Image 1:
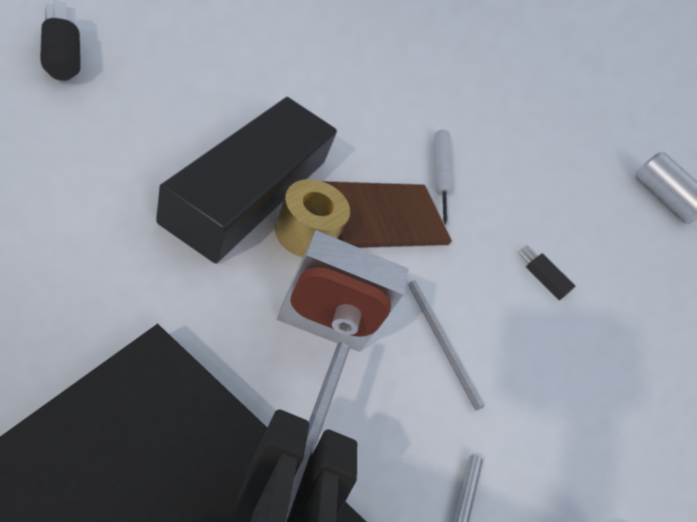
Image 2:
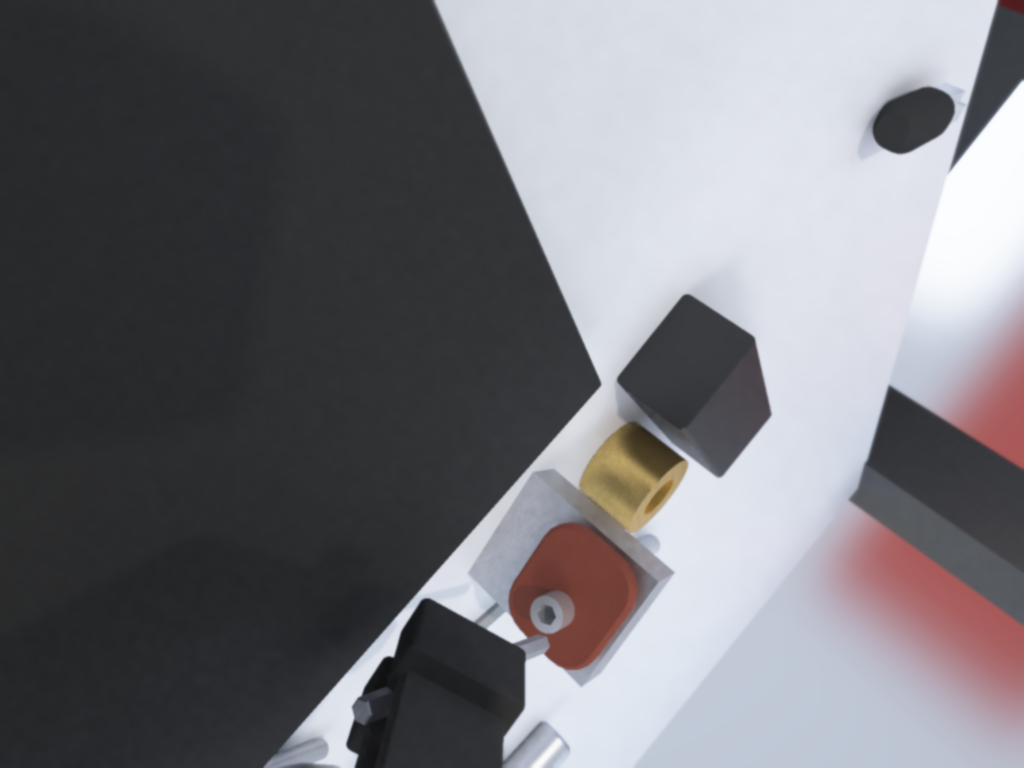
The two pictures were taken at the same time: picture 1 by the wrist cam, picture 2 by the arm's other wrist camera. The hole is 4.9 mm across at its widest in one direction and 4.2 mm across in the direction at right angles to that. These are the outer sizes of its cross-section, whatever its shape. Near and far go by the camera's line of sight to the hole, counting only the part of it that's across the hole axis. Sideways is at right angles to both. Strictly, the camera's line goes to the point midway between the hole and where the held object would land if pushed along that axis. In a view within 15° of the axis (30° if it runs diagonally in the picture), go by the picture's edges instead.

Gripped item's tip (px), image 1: (344,345)
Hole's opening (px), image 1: (344,327)
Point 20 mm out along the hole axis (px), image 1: (329,382)
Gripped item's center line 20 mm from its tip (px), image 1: (322,406)
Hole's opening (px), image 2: (546,614)
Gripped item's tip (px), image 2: (541,643)
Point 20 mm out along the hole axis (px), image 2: (499,637)
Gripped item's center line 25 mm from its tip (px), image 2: (476,667)
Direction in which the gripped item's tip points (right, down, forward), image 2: [0.50, 0.12, 0.86]
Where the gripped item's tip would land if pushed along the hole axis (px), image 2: (563,631)
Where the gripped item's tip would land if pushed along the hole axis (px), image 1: (350,318)

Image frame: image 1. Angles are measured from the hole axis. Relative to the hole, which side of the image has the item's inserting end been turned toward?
Right

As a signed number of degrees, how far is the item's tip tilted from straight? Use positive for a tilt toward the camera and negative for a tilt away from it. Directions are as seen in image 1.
+2.1°

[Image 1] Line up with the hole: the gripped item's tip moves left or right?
Left

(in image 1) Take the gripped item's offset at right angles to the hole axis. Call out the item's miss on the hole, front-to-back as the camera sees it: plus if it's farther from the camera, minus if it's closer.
-5.1 mm

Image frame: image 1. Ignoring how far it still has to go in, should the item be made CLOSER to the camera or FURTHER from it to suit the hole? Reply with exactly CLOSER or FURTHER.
FURTHER

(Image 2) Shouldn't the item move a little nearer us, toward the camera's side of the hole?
No

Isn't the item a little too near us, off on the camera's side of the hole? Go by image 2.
Yes
